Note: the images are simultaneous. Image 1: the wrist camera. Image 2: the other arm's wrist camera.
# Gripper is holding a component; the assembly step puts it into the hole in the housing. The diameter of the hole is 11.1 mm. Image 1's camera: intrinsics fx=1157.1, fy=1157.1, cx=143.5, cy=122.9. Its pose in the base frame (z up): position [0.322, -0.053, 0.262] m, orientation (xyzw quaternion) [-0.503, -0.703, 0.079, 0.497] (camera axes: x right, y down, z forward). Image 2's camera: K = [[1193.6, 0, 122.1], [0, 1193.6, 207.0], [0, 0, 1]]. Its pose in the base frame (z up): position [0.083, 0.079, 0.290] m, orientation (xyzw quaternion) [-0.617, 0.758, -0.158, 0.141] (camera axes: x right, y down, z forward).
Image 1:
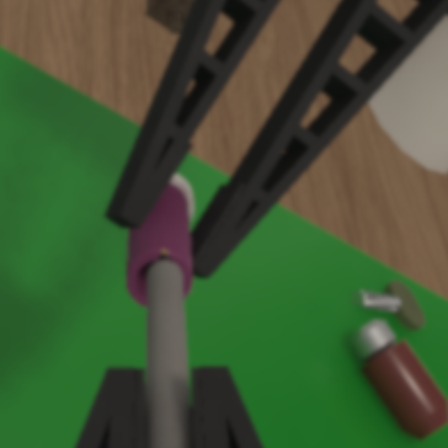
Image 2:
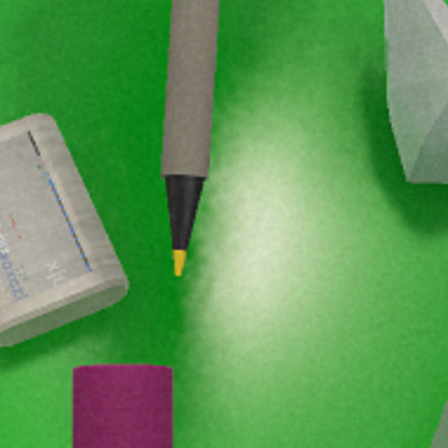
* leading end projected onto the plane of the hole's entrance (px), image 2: [179, 362]
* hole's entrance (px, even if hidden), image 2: [122, 367]
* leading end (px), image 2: [178, 275]
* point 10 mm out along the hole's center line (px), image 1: [159, 303]
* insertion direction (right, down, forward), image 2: [0.00, 0.98, -0.19]

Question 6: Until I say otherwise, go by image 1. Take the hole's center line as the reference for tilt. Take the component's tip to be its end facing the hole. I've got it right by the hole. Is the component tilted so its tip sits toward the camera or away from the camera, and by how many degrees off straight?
Tip away from the camera, 6°

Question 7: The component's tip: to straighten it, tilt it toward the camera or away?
Toward, by 6°.
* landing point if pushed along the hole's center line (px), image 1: [164, 224]
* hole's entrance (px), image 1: [158, 281]
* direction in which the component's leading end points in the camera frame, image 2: [-0.07, 0.99, -0.10]
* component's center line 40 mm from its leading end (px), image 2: [195, 12]

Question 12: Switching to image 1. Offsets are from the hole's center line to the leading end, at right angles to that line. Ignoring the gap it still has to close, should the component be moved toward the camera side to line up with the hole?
No

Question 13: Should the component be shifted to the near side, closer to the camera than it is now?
No
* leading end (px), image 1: [164, 251]

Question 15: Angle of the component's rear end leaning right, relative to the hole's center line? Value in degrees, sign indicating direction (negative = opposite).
0

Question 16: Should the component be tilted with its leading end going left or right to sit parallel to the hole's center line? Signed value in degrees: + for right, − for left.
0
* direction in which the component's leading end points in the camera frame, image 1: [0.01, -0.25, 0.97]
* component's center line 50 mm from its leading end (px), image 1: [166, 354]
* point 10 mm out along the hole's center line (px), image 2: [122, 303]
